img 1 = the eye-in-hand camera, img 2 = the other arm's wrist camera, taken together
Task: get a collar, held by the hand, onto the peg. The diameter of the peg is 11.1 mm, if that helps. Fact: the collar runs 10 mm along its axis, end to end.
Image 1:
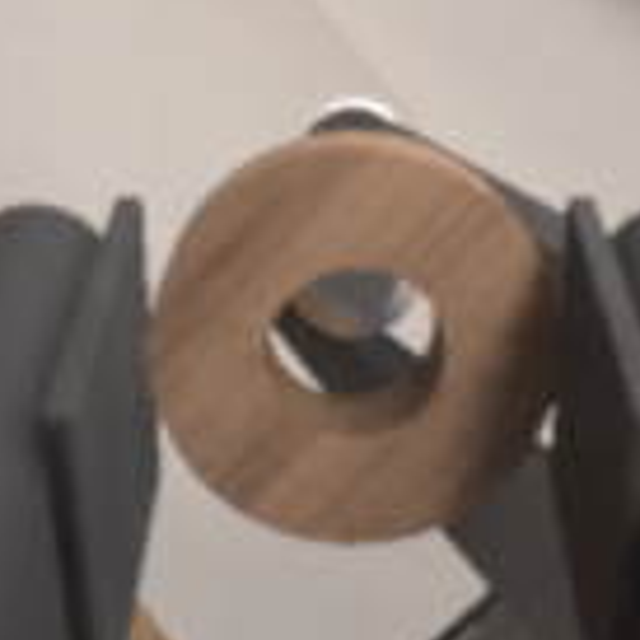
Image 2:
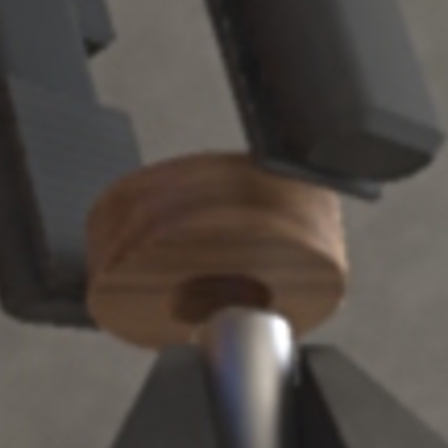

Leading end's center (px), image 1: (350, 318)
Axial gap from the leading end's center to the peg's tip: 1.7 mm
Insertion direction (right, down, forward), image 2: [0.06, 0.89, -0.46]
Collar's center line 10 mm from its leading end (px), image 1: (356, 354)
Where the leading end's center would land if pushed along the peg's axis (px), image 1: (350, 313)
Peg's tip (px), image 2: (237, 321)
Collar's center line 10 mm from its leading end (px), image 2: (211, 225)
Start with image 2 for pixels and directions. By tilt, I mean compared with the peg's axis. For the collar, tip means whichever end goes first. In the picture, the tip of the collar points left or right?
left
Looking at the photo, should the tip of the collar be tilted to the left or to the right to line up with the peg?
To the right.
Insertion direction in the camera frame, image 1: [0.00, -0.02, 1.00]
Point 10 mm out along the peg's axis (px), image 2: (228, 247)
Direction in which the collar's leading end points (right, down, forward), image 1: [-0.04, -0.02, 1.00]
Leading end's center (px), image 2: (217, 300)
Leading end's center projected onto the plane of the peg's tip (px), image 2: (219, 314)
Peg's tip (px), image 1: (353, 276)
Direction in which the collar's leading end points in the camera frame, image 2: [0.04, 0.90, -0.43]
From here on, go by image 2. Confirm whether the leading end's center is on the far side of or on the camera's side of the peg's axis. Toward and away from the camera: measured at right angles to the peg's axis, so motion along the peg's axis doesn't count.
Camera's side
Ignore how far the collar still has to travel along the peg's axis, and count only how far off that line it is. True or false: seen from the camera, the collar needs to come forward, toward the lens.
False
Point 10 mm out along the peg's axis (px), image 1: (353, 306)
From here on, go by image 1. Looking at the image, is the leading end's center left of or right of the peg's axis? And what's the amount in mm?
Left, 0.2 mm
